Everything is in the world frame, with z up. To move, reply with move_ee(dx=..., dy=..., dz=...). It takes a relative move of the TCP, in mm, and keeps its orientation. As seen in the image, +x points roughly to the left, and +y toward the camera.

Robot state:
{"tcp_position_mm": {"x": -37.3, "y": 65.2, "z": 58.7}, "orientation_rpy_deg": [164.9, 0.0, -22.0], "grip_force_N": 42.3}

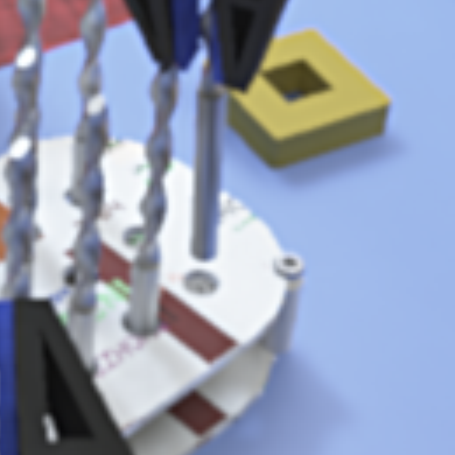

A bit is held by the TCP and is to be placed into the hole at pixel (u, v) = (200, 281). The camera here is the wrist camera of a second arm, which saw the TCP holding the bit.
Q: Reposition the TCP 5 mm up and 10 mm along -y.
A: move_ee(dx=0.0, dy=-10.0, dz=5.0)

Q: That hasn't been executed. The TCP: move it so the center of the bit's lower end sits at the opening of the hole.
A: move_ee(dx=-0.4, dy=-5.1, dz=-10.1)
